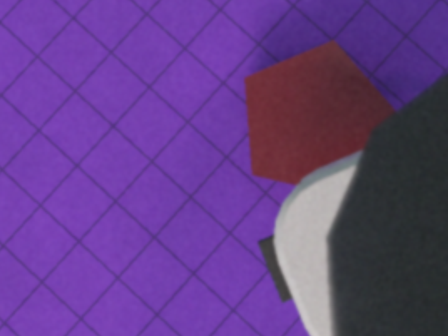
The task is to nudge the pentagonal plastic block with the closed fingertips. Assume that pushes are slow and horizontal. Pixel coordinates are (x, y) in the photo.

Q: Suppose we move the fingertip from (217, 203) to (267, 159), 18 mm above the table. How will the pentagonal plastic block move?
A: It slides along with almost no turn.
